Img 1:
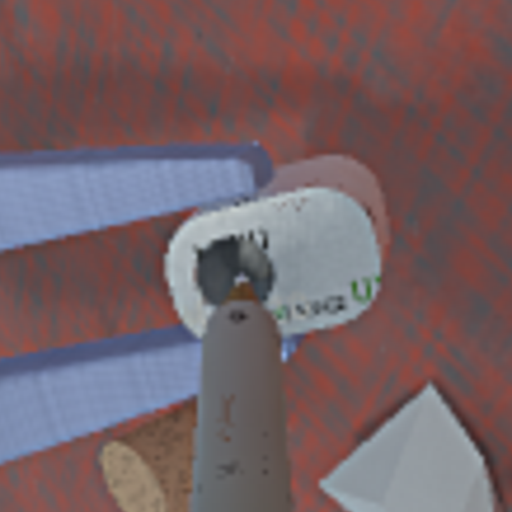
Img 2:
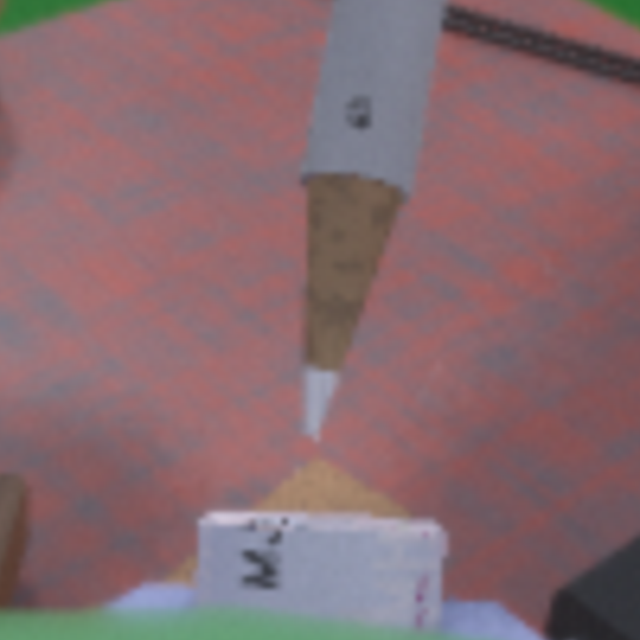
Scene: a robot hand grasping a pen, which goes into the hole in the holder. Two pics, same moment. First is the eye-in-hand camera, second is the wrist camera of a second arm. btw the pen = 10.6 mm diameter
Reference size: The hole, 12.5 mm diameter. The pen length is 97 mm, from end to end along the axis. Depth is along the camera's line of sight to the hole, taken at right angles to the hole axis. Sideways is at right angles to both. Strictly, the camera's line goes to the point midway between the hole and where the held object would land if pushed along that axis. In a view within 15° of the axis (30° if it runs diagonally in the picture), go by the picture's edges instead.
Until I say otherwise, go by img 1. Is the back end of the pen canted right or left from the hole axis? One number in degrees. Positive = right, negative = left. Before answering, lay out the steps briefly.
Leading end at (241, 278)
50 mm back along its center line: (242, 424)
If it were straight, that would be at (181, 388)
The difference has a component of 70.2 px right
At about 8.63 px/mm, that's 70.2 / 8.63 = 8.1 mm
Its back end leans asin(8.1 / 50) = 9° that way, so its leading end points left
Answer: 9

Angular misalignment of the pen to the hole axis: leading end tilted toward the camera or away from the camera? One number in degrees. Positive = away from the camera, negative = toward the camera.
0

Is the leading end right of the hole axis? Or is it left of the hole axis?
Right

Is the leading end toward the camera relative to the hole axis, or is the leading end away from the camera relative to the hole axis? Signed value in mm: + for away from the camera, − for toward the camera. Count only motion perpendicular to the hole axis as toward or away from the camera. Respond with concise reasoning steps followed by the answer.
Img 1: leading end at (241, 278), hole at (234, 276)
Img 2: leading end at (311, 435), hole at (318, 524)
Let g be the gap along the axis, d the offset away from img 1's camera, and s the offset to the right in img 1
s ≈ 1.1 mm
In img 1 it looks -0.3 mm out along the axis: 0.29 g + 0.96 d - 0.01 s = -0.3
In img 2 it looks 7.9 mm out along the axis: 1.0 g - 0.03 d + 0.03 s = 7.9
Solving: g = 7.8 mm, d = -2.7 mm
Answer: -2.7
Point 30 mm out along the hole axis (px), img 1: (202, 332)
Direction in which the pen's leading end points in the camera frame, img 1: [0.00, -0.52, 0.86]
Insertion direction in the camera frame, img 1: [0.14, -0.44, 0.89]
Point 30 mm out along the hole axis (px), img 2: (335, 189)
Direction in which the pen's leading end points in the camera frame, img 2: [-0.16, 0.98, -0.14]
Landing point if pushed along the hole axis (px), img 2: (307, 522)
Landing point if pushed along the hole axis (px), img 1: (248, 266)
